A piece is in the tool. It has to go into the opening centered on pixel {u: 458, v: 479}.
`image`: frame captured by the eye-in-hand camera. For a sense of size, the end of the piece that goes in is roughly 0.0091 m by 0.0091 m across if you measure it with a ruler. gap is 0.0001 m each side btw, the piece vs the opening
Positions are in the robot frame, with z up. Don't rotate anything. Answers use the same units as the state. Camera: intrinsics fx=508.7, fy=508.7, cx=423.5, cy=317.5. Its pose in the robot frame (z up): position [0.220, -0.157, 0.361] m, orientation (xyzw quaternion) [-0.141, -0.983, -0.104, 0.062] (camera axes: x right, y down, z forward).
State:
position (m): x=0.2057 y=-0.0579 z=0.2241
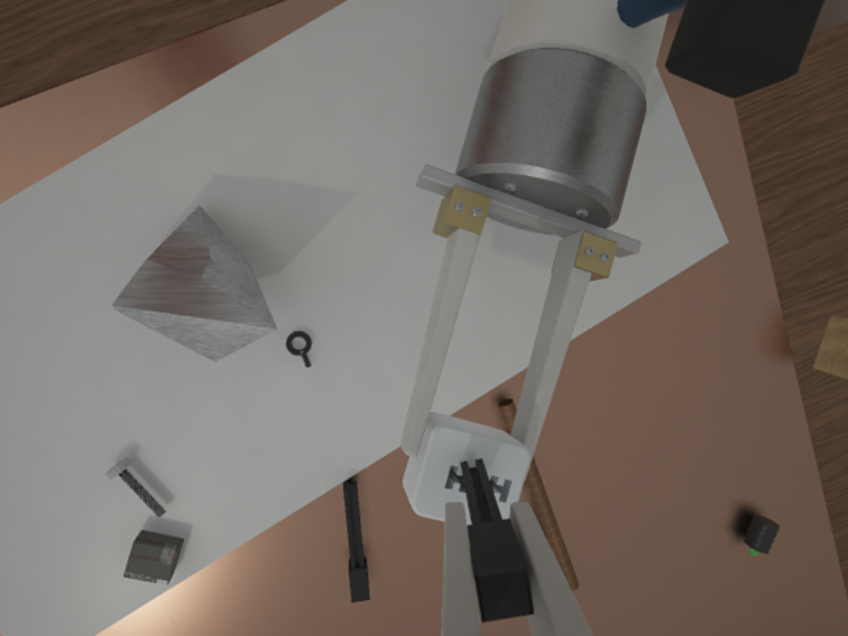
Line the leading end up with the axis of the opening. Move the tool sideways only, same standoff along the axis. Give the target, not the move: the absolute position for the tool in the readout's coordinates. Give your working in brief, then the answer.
Now at x=0.2057 y=-0.0579 z=0.2241
Move by x=0.0064 y=0.0014 z=0.0007
x: 0.2057 + 0.0064 = 0.2121
y: -0.0579 + 0.0014 = -0.0565
z: 0.2241 + 0.0007 = 0.2248
=> x=0.2121 y=-0.0565 z=0.2248
